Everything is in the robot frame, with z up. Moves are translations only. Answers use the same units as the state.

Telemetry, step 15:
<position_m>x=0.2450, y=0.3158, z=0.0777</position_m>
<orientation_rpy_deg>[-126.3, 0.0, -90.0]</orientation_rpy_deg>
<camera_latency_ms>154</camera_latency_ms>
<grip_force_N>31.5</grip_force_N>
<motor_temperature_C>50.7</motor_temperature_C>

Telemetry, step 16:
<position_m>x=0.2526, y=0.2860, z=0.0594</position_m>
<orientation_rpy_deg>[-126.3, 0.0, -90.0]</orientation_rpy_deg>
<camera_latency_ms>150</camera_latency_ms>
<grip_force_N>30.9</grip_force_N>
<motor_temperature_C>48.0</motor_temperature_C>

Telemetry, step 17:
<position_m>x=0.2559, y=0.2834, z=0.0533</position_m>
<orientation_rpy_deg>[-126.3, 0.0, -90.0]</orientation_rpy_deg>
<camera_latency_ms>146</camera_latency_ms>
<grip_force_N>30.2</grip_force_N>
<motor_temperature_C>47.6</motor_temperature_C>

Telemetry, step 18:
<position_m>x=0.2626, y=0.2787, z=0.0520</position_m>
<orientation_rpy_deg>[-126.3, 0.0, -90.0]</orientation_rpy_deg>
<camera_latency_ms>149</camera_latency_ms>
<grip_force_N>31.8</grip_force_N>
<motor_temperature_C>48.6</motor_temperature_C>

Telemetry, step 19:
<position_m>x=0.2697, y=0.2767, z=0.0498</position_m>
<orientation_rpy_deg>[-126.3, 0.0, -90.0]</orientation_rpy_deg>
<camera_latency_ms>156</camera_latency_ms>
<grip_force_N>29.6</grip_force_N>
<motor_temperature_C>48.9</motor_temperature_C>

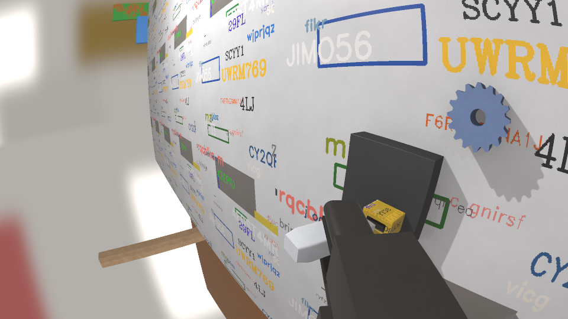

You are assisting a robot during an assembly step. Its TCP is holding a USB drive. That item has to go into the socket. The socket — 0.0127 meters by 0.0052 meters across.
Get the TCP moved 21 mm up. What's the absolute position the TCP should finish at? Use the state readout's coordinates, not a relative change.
x=0.2697, y=0.2767, z=0.0708
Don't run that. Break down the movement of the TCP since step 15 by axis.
x=0.0247, y=-0.0391, z=-0.0279
